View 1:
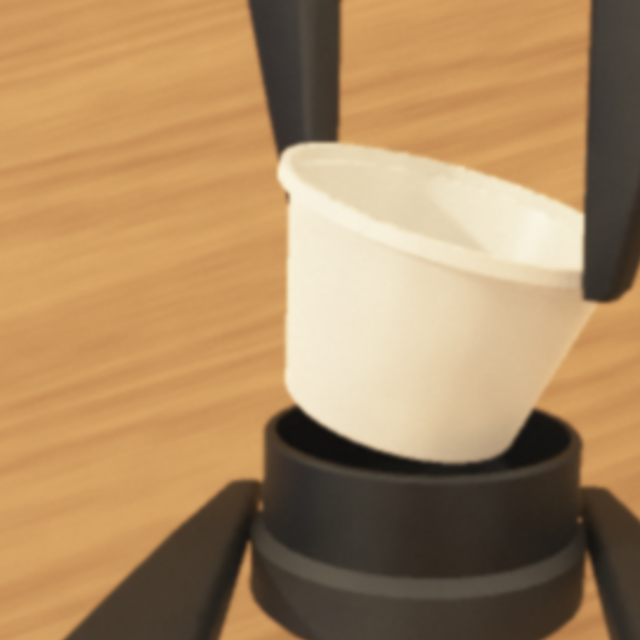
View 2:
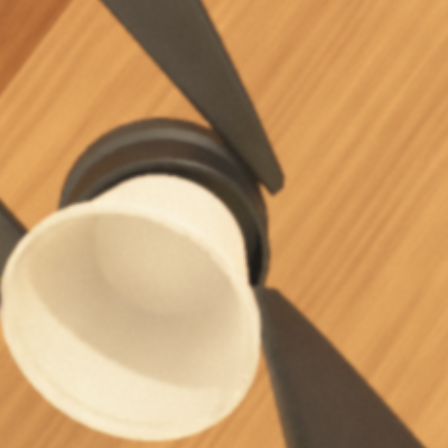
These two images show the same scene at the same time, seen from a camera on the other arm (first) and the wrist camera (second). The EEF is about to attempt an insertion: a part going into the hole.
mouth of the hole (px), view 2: (163, 259)
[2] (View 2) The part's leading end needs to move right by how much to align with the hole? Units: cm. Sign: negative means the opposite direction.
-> -0.05
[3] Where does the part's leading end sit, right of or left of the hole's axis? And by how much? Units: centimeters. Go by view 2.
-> 0.05 cm right
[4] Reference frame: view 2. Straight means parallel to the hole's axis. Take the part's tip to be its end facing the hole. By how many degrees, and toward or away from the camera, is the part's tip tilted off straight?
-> 2 degrees, toward the camera.
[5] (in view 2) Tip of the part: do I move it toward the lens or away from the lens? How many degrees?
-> Away from the lens, 2°
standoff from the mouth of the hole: 0.44 cm
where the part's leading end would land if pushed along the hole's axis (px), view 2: (165, 238)
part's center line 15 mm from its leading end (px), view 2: (146, 287)
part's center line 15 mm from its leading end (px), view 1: (431, 300)
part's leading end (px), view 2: (165, 248)
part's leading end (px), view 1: (400, 402)
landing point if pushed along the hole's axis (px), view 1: (399, 434)
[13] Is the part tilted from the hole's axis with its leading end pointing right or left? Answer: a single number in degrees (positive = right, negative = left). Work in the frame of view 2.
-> 16
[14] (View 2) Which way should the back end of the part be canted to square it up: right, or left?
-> It should be canted right.
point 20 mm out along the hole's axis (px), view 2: (166, 309)
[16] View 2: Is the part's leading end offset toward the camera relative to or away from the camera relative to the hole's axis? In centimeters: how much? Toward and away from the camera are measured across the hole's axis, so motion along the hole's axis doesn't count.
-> 0.47 cm toward
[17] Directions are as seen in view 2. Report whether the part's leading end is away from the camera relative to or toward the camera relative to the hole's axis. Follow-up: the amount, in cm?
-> 0.47 cm toward
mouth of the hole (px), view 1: (423, 428)
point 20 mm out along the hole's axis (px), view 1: (430, 285)
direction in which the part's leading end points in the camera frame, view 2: [0.26, -0.35, 0.90]
